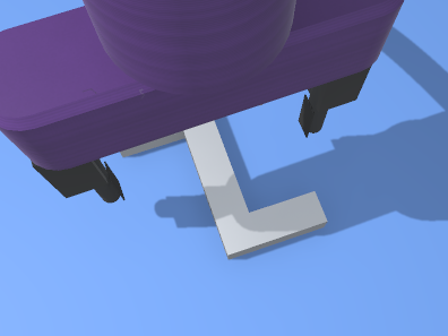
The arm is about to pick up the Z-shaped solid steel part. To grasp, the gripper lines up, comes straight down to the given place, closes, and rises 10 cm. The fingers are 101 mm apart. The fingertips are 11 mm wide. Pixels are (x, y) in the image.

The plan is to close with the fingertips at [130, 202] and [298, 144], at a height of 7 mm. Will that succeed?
Yes
